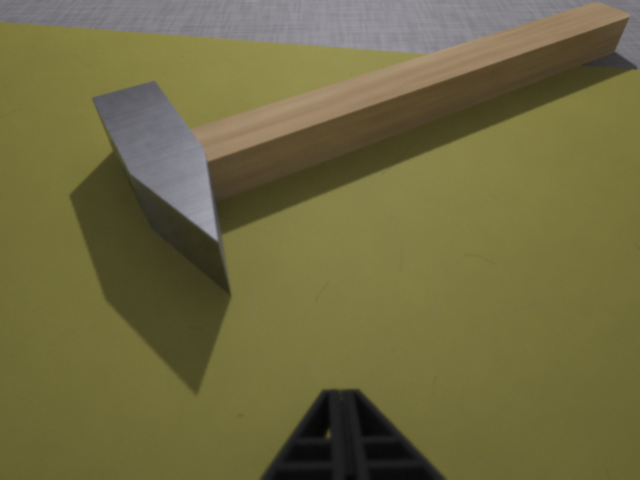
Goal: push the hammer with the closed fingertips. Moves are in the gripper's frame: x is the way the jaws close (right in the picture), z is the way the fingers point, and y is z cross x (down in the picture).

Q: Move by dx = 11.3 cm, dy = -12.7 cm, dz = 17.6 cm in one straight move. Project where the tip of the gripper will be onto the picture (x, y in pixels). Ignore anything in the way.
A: (527, 23)

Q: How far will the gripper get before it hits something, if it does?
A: About 17.0 cm
